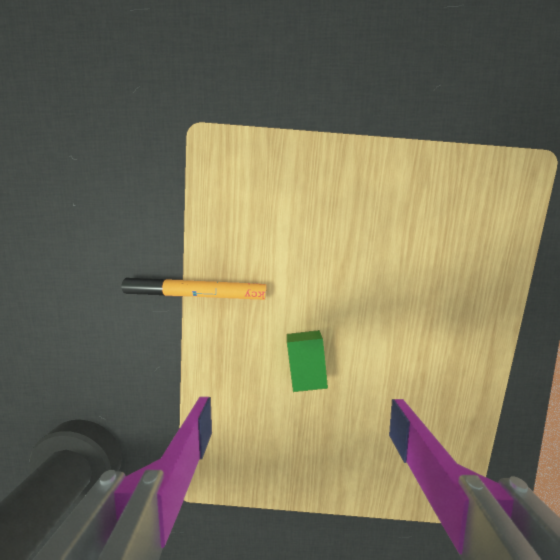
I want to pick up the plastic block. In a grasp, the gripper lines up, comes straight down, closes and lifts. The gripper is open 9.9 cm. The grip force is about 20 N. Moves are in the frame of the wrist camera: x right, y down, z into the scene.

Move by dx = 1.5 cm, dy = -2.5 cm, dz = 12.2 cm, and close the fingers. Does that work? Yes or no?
Yes
